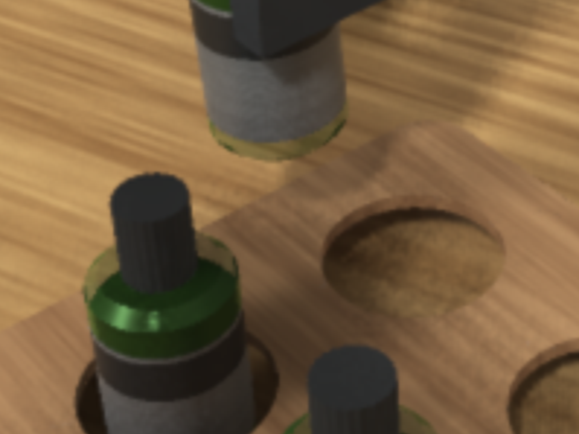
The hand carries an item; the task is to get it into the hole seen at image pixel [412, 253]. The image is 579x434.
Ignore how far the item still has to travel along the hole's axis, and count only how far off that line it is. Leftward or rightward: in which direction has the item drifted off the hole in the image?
Leftward
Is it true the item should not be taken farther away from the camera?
Yes
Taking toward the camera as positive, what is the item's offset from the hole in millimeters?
-6 mm
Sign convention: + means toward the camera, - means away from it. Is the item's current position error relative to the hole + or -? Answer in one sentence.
The error is -.
